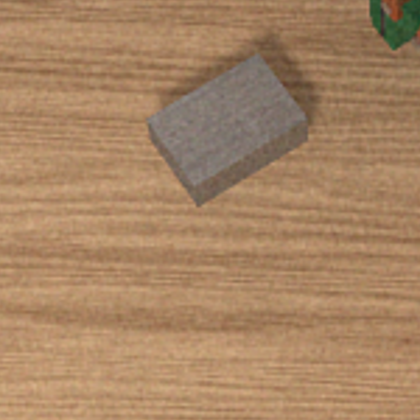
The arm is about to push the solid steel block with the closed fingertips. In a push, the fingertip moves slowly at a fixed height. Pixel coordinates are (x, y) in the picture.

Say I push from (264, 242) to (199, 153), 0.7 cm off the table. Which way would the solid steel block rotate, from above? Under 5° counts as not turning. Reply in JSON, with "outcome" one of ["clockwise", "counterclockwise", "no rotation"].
{"outcome": "clockwise"}
